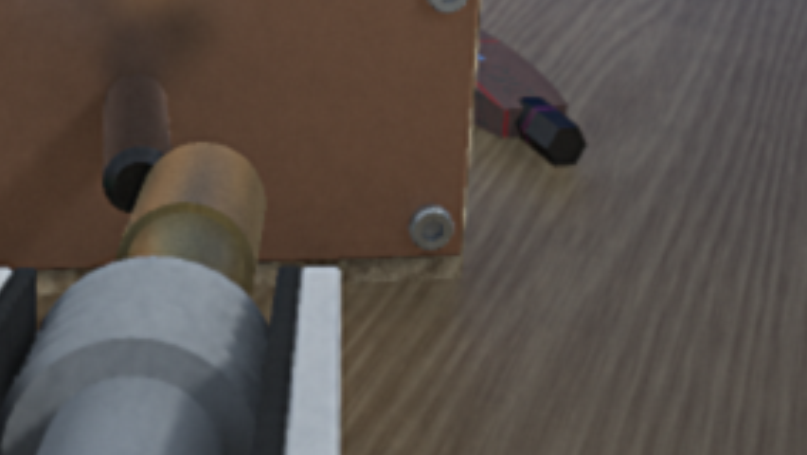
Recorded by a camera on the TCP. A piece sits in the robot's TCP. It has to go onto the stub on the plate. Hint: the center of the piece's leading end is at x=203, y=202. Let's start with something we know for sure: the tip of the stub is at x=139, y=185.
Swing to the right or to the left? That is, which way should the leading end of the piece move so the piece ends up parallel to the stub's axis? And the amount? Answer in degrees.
10 degrees left
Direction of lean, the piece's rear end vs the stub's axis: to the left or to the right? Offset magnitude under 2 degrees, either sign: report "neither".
Left
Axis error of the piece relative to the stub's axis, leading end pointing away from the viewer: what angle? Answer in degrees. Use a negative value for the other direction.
3
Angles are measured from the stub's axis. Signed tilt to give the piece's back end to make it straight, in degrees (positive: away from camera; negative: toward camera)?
+3°
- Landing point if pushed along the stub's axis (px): x=201, y=189
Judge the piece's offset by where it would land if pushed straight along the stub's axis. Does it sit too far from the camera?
Yes.
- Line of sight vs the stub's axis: 24 degrees
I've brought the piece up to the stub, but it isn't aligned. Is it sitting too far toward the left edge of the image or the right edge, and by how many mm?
The right edge, 7.5 mm
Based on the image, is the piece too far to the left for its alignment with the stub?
No
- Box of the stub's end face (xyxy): [114, 161, 163, 208]
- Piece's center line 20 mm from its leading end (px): x=182, y=279
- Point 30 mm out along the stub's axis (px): x=144, y=314
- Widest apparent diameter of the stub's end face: 50 px
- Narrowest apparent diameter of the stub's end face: 46 px
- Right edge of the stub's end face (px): x=163, y=181
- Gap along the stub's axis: 3.5 mm
